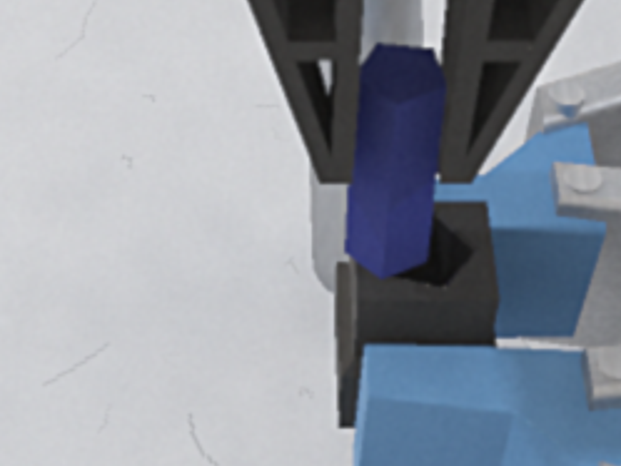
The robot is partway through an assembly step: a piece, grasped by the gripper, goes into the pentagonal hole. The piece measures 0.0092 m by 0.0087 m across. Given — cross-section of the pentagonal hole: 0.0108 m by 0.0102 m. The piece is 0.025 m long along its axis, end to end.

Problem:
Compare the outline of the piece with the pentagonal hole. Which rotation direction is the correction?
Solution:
Counterclockwise
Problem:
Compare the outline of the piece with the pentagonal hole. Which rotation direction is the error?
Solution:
Clockwise
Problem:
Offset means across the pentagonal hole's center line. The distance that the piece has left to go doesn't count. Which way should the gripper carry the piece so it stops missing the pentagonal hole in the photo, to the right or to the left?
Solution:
It should carry it to the right.
